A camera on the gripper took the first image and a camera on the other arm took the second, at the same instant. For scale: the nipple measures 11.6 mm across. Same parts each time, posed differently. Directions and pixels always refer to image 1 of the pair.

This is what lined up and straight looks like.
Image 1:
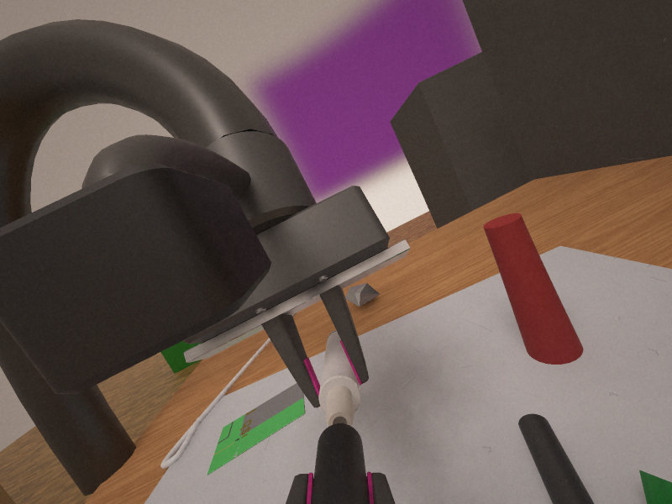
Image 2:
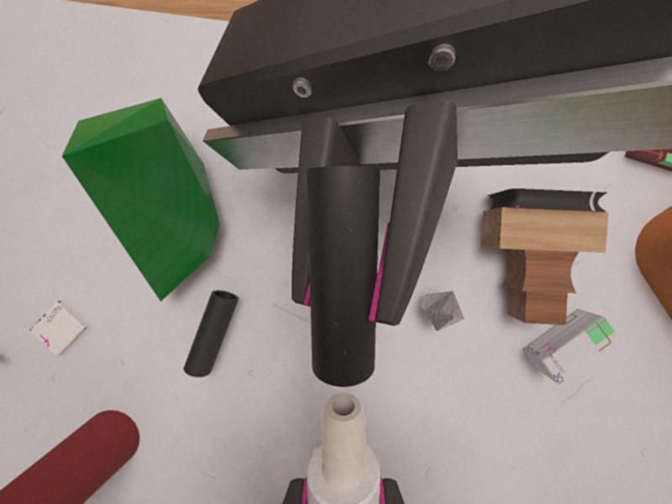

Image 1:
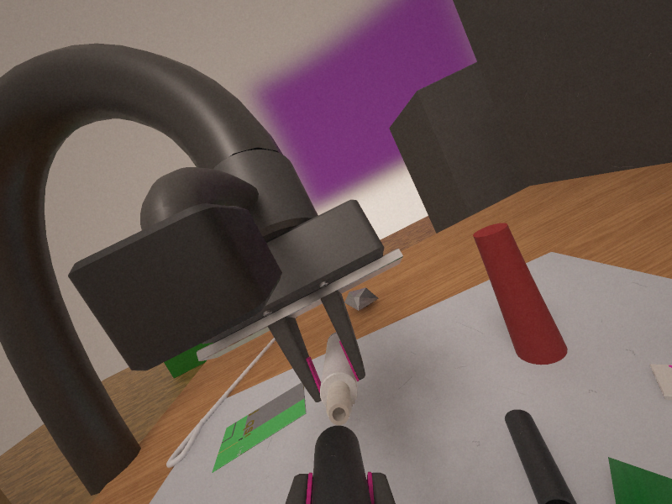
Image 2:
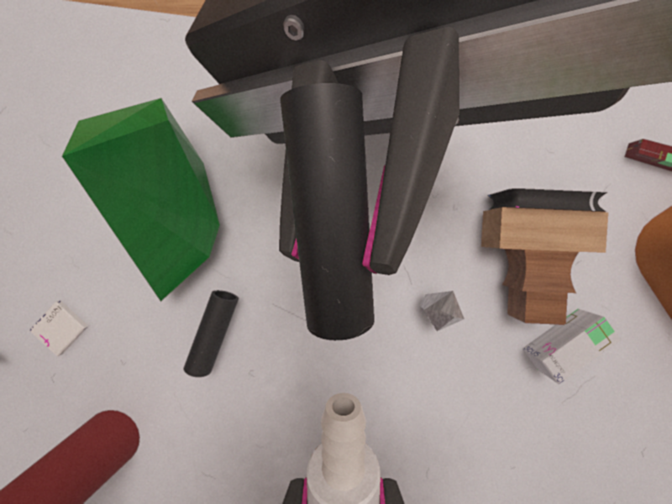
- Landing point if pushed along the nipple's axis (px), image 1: (337, 408)

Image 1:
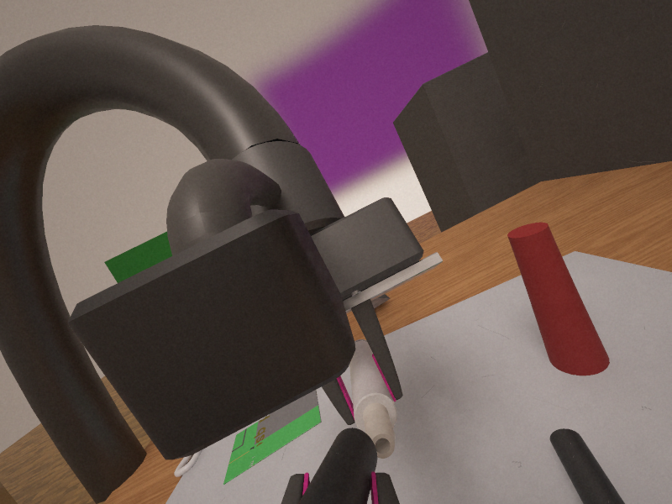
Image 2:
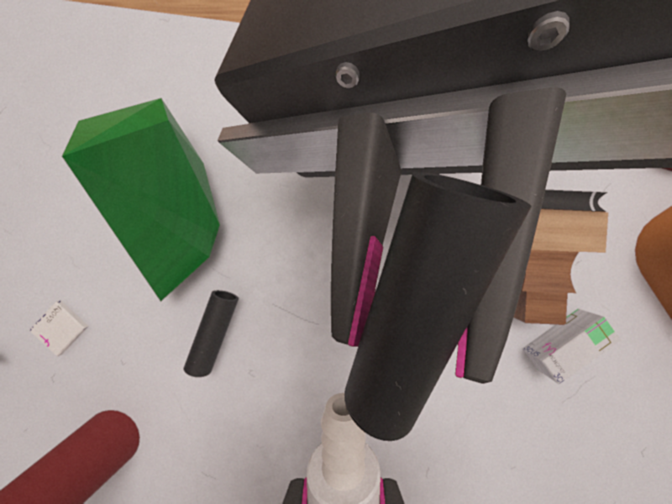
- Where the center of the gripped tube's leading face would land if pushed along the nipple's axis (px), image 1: (353, 432)

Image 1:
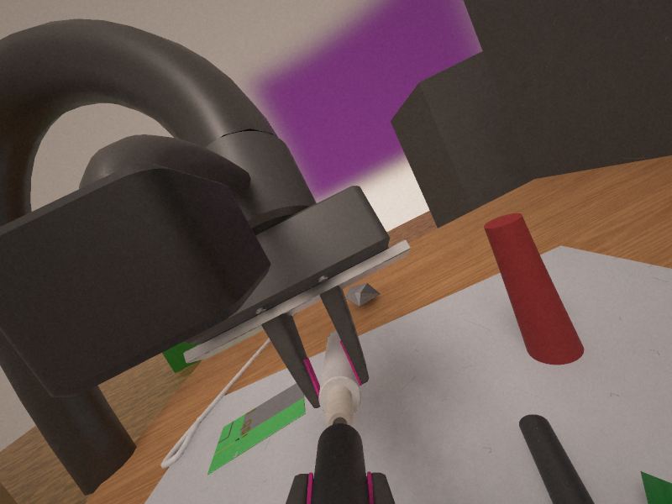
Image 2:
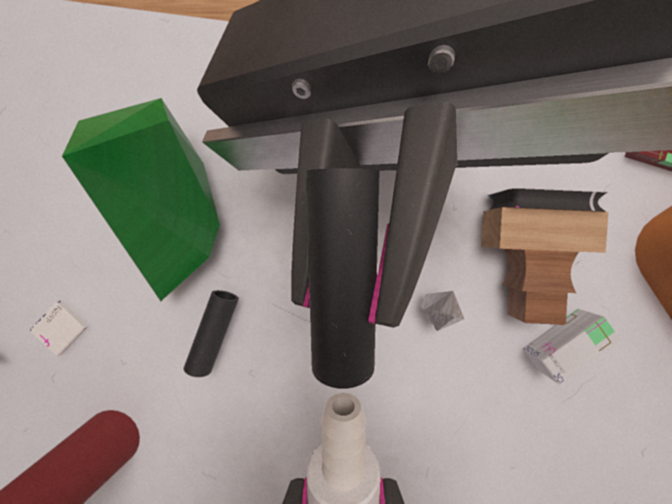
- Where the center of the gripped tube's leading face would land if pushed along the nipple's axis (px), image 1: (340, 424)

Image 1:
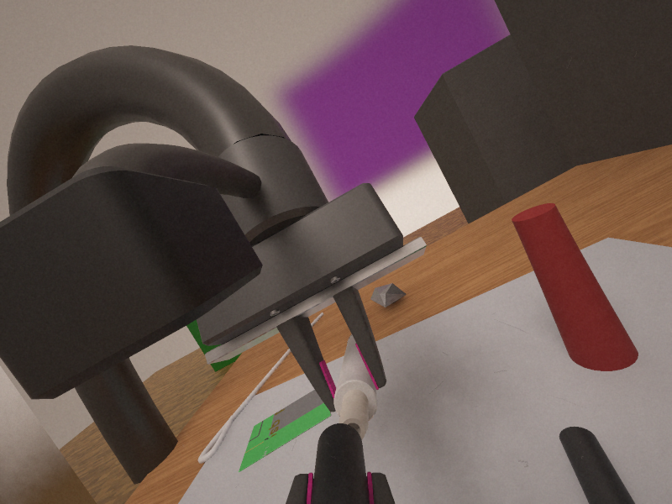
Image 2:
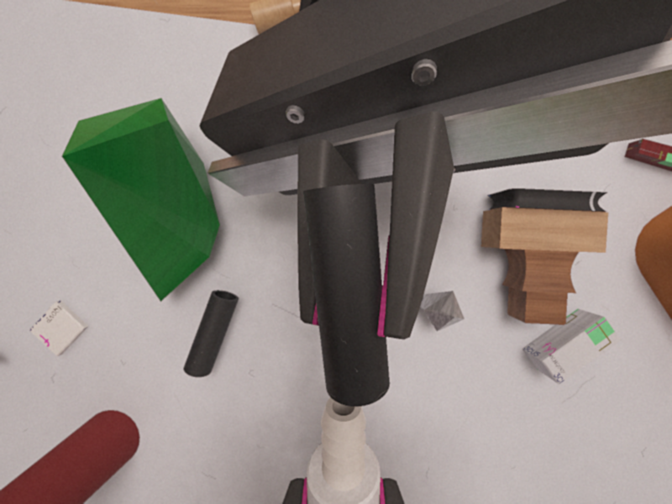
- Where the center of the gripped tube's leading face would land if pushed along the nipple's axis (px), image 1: (342, 430)

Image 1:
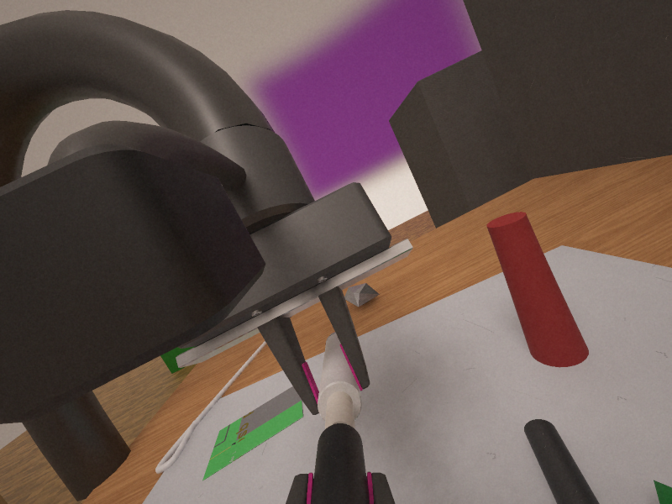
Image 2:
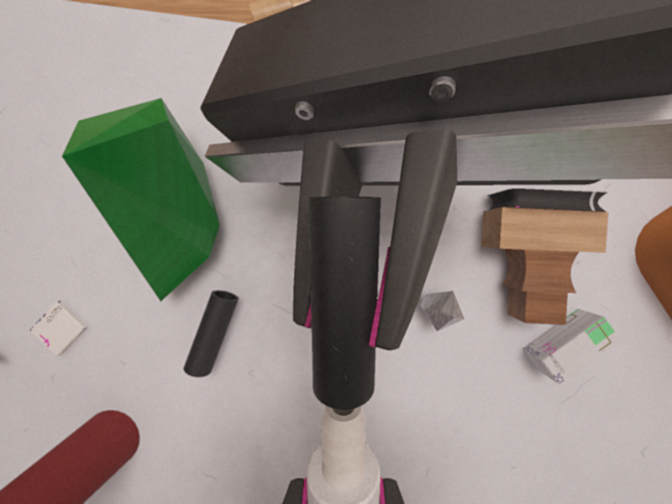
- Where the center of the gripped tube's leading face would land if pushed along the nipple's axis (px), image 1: (339, 433)
